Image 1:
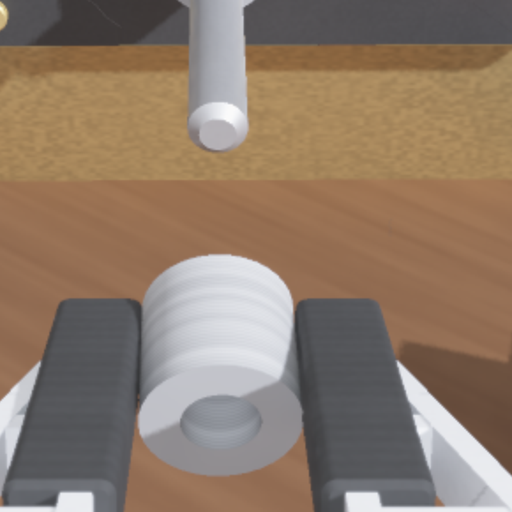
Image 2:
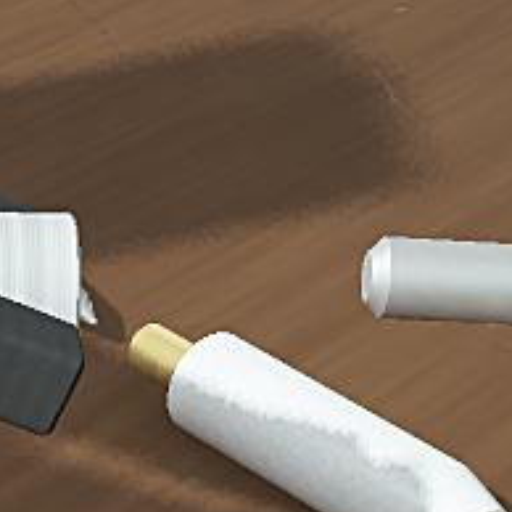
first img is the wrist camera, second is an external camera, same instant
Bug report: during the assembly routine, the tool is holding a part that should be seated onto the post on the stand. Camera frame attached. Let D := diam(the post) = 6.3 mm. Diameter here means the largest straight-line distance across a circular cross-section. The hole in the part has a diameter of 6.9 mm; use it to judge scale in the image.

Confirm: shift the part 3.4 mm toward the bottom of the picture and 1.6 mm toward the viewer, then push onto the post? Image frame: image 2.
Not yet. That move goes the wrong way. Tilt the part's rear end 2 degrees toward the top of the picture, pivoting on its leading end. Move the part 3.4 mm toward the top of the picture and 1.6 mm toward the viewer. Then push it straight on.
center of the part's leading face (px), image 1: (217, 309)
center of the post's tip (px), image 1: (217, 134)
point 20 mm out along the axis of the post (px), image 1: (219, 256)
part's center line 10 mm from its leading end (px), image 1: (219, 389)
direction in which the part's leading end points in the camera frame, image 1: [-0.02, -0.64, 0.76]
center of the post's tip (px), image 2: (366, 276)
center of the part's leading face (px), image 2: (70, 302)
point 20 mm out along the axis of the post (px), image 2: (114, 261)
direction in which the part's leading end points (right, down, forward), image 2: [1.00, 0.02, 0.01]
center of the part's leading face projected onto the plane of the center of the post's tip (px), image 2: (358, 319)
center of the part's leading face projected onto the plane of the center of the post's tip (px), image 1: (216, 163)
